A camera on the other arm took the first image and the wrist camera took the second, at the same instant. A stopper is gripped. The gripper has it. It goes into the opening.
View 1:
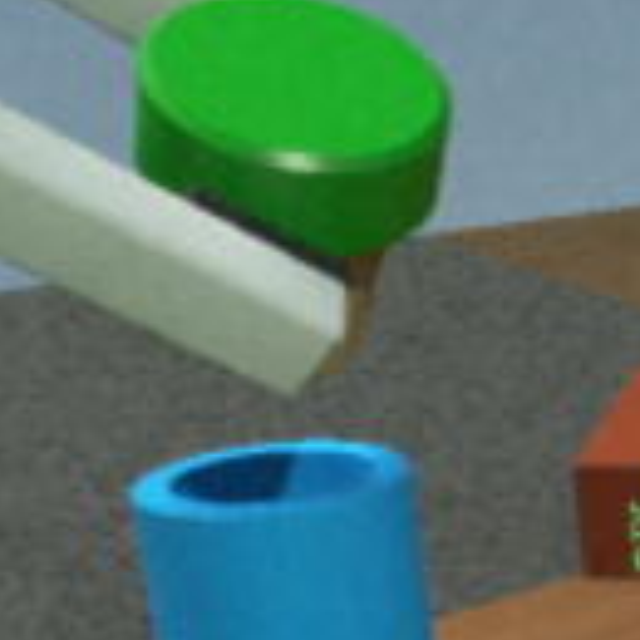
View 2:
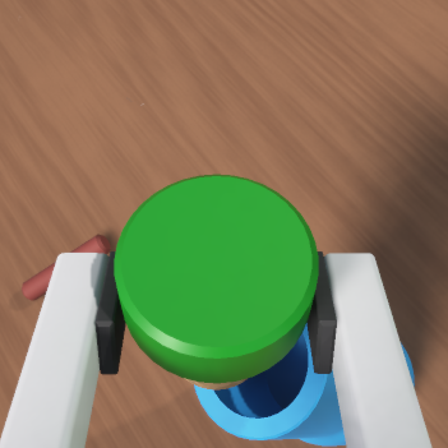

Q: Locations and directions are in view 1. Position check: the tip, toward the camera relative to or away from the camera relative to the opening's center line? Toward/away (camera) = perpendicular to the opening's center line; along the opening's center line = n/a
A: Away

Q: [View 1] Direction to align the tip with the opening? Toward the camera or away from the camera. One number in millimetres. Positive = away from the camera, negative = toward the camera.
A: -0.7

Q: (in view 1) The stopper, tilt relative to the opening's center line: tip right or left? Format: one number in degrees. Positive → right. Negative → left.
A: -10.9

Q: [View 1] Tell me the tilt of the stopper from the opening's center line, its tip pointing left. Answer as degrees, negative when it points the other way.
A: 10.9

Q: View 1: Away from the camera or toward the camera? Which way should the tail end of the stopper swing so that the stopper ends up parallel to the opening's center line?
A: Away
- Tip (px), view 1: [271, 331]
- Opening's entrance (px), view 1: [271, 475]
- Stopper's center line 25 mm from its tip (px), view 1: [294, 112]
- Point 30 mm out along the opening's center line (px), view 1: [223, 164]
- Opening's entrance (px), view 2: [256, 359]
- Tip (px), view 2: [216, 341]
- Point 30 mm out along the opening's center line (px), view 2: [173, 343]
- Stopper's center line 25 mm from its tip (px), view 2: [216, 270]
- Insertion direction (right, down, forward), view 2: [0.41, 0.33, 0.85]
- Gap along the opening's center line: 14.0 mm
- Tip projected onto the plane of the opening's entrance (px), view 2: [250, 348]
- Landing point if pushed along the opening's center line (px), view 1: [293, 471]
